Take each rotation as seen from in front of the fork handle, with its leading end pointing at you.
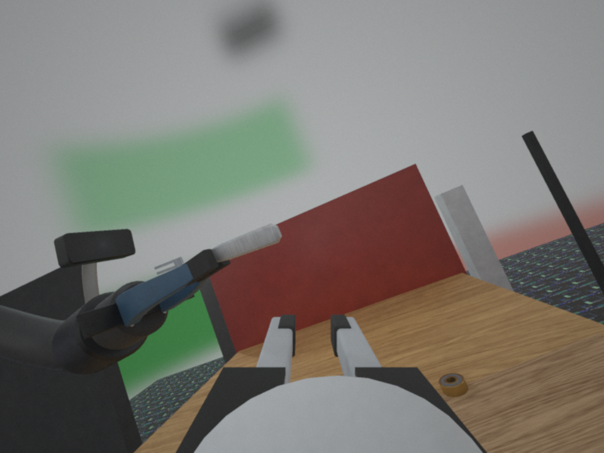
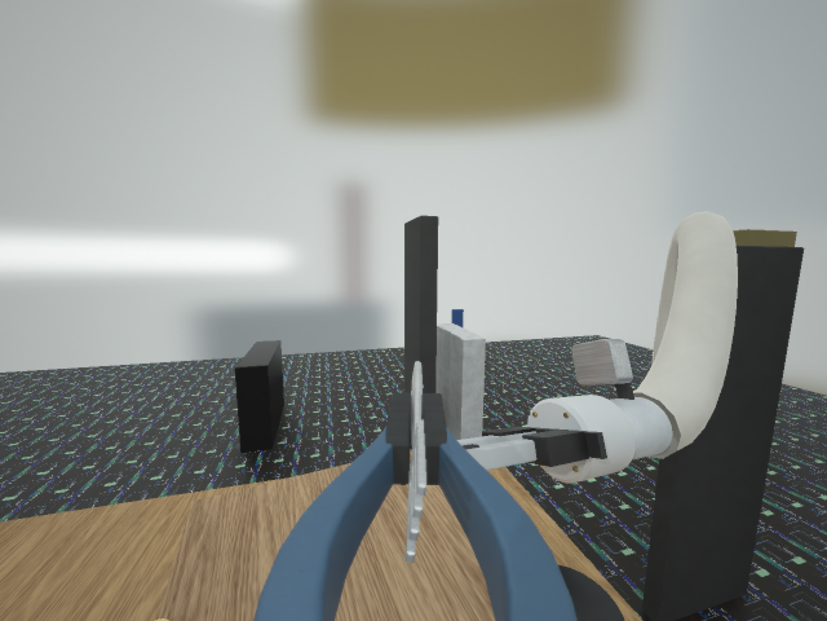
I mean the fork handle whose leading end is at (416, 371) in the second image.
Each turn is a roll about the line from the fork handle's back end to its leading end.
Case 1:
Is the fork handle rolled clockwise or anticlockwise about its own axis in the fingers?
anticlockwise
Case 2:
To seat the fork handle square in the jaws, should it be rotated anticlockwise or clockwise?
clockwise
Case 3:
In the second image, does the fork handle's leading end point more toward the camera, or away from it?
away
